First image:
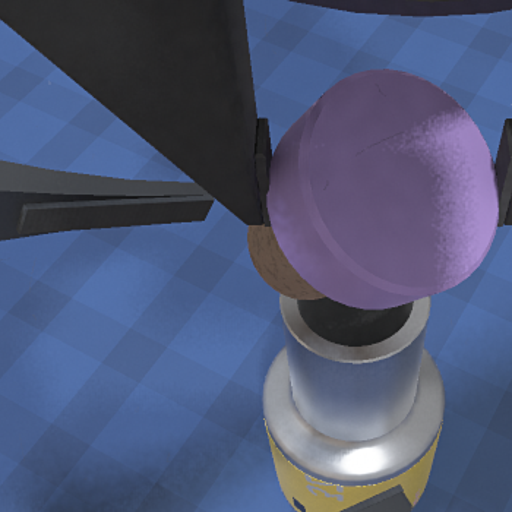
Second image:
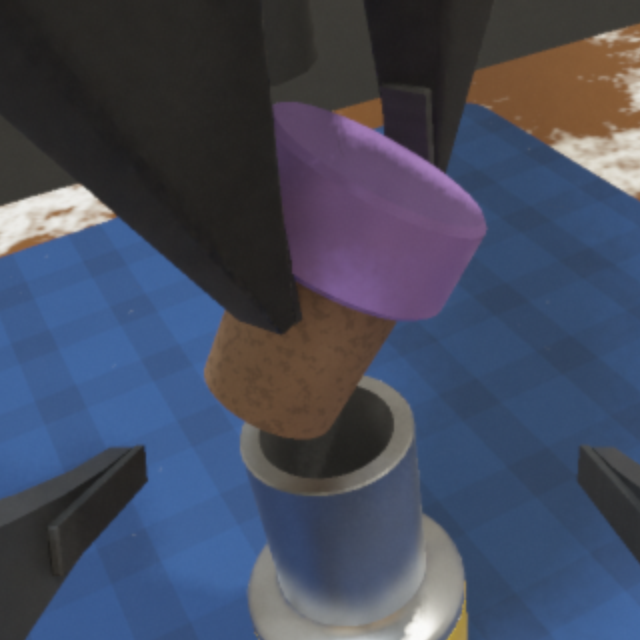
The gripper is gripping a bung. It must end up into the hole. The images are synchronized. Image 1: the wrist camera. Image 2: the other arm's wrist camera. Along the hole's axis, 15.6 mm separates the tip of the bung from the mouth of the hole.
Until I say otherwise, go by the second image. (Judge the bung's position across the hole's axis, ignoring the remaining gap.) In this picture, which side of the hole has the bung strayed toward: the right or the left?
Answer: It has strayed toward the left.

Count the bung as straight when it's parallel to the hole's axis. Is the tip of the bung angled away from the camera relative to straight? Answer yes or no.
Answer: no

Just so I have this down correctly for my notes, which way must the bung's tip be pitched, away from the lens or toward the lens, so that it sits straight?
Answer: Away

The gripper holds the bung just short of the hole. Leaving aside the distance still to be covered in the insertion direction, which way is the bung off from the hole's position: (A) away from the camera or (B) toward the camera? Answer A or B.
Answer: B

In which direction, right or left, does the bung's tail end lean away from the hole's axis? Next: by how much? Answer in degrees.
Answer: right, 34°

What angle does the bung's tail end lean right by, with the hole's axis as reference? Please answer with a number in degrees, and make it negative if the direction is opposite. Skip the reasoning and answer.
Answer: 34
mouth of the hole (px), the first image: [355, 295]
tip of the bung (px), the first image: [302, 243]
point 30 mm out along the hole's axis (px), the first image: [356, 197]
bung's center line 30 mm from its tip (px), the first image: [379, 197]
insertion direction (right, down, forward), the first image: [-0.01, 0.50, 0.86]
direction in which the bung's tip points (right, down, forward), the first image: [-0.45, 0.12, 0.88]
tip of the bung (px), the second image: [269, 394]
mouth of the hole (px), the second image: [326, 428]
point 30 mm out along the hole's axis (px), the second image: [298, 283]
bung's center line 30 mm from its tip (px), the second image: [353, 223]
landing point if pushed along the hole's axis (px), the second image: [286, 463]
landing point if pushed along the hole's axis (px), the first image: [306, 290]
